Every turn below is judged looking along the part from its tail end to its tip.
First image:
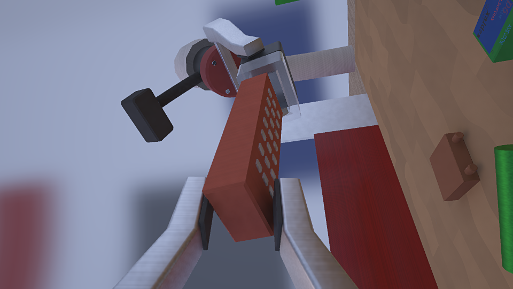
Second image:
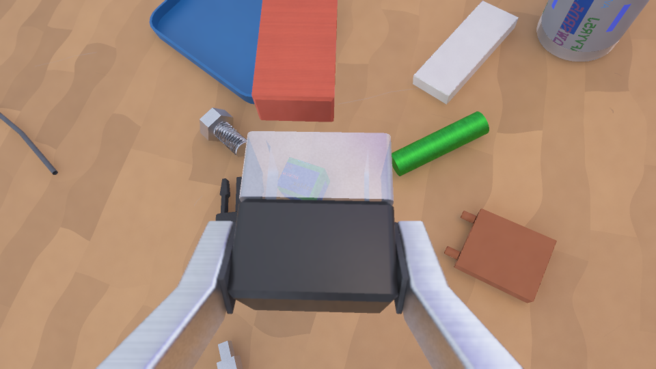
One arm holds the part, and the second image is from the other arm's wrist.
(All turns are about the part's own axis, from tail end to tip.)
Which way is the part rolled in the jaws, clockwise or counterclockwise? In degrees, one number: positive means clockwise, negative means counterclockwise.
-22.8
